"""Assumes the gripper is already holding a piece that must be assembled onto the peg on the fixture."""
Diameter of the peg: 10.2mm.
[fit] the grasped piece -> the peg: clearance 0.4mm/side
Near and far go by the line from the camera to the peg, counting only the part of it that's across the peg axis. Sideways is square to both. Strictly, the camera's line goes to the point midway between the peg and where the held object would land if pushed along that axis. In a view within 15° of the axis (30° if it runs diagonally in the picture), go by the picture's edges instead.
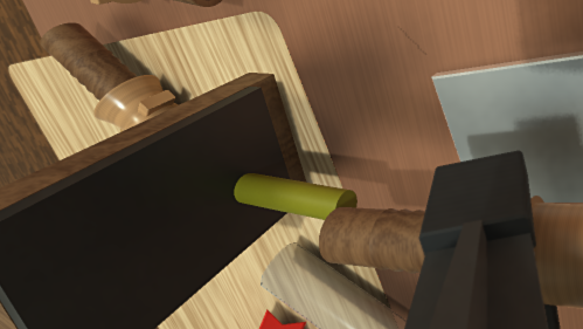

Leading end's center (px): (337, 234)
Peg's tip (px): (346, 206)
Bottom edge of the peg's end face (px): (341, 223)
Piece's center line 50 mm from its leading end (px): (486, 246)
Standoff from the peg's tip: 1 mm
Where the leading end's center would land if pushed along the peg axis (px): (334, 233)
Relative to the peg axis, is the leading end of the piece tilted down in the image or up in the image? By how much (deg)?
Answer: Down, 6°
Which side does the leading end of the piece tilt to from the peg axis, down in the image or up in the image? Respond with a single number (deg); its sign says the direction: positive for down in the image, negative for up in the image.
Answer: +6
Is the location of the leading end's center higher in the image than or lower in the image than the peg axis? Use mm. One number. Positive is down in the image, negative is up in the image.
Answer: +8
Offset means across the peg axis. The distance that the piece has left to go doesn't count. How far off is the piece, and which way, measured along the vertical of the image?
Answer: 8 mm toward the bottom
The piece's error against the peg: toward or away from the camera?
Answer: Toward
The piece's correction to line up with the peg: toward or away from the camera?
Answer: Away
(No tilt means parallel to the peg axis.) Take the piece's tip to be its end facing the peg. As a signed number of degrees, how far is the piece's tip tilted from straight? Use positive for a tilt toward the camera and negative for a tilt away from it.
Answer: -4°
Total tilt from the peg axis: 7°
